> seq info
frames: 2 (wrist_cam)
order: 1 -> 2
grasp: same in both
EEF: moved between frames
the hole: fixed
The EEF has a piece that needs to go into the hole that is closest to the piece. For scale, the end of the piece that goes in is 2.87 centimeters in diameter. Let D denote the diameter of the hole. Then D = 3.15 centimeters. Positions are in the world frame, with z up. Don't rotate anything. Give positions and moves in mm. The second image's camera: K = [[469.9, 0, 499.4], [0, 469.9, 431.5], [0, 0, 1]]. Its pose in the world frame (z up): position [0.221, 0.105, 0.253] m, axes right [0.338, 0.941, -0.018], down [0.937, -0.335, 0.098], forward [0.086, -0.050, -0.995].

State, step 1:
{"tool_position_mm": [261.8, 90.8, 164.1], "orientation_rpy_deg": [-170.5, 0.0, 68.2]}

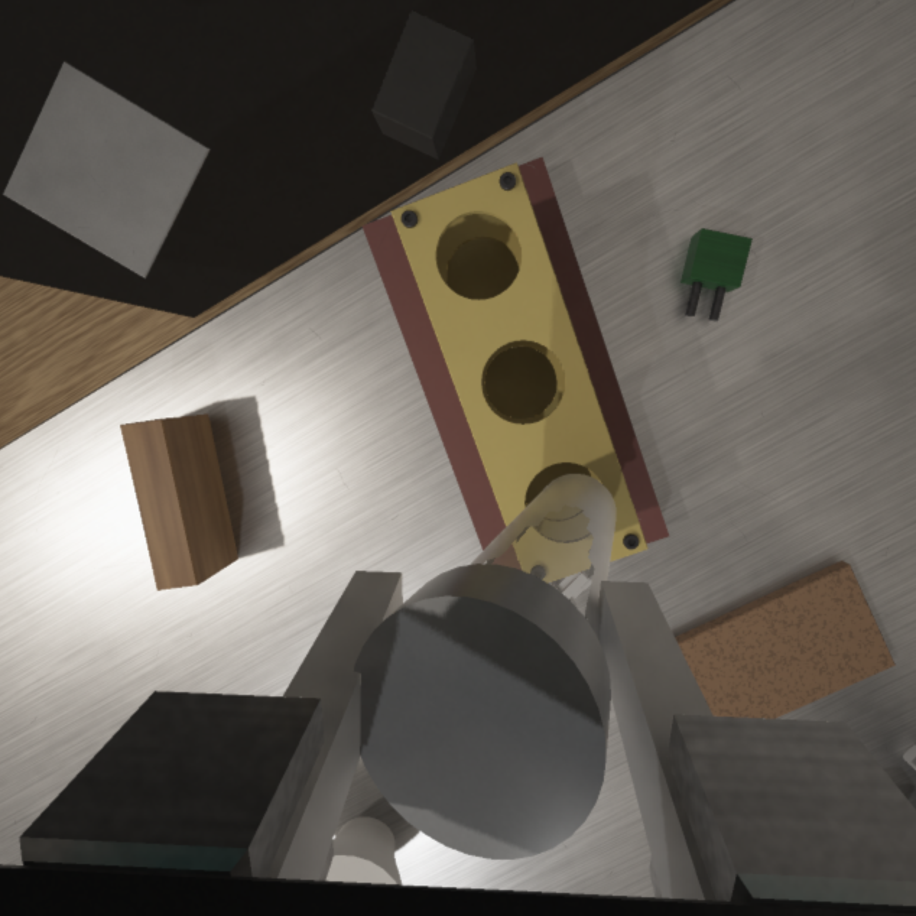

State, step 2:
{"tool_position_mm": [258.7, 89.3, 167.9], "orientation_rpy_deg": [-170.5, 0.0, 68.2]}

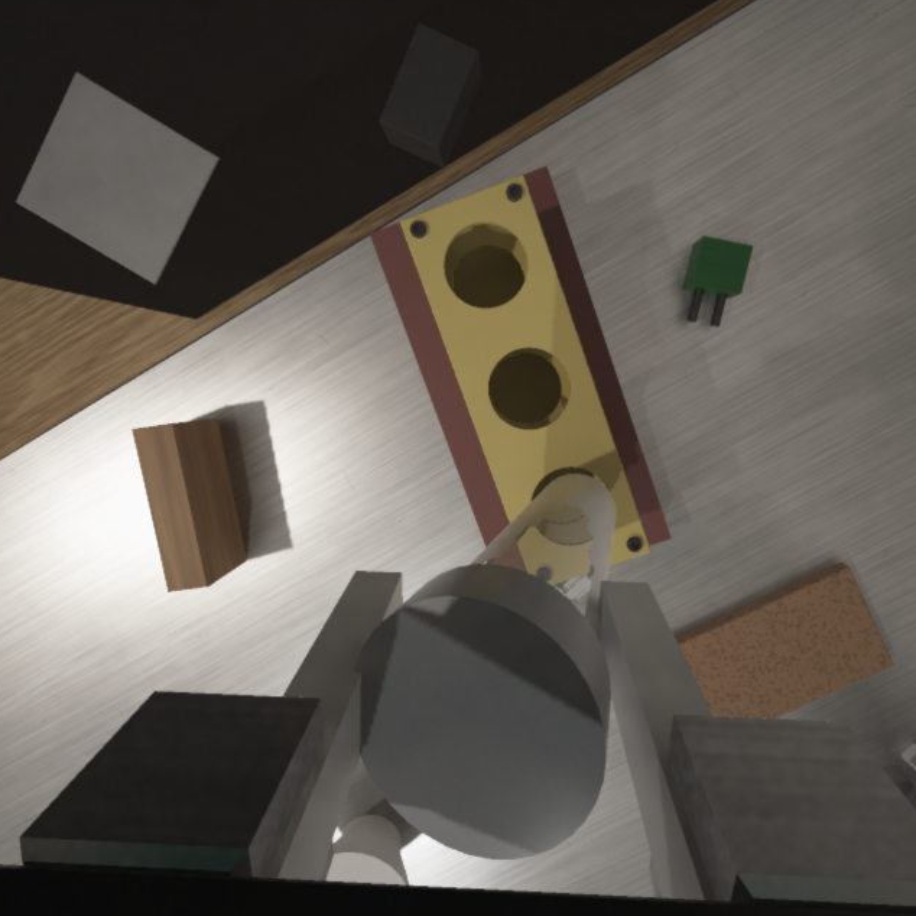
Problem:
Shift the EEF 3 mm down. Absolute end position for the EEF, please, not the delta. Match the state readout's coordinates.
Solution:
[258.7, 89.3, 164.9]
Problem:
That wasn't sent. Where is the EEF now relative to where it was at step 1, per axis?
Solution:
[-3.1, -1.5, 3.8]
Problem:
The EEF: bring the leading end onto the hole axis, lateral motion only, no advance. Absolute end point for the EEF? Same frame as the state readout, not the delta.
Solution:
[259.0, 88.2, 167.9]
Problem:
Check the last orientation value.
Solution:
[-170.5, 0.0, 68.2]
